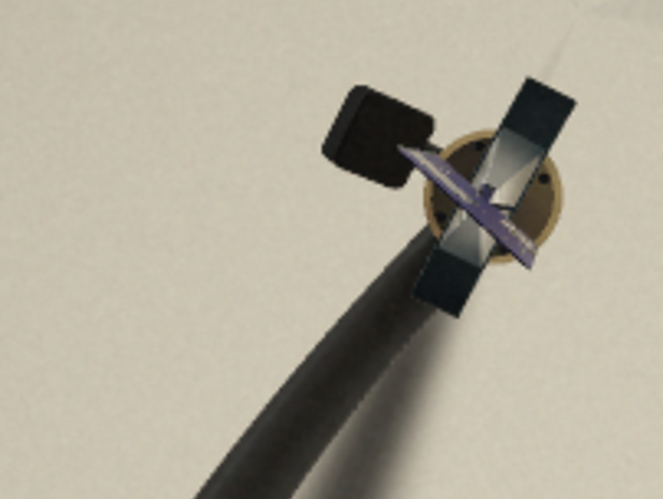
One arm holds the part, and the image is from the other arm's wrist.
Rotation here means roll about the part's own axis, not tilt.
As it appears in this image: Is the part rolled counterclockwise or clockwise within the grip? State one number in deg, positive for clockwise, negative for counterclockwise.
16
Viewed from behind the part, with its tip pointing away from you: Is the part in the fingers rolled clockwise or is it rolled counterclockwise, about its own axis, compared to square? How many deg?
counterclockwise, 16°
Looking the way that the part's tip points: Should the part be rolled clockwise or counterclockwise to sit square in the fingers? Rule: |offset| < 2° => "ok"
clockwise
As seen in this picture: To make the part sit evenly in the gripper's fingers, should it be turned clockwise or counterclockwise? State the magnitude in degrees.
counterclockwise, 16°
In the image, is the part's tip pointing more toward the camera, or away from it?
toward
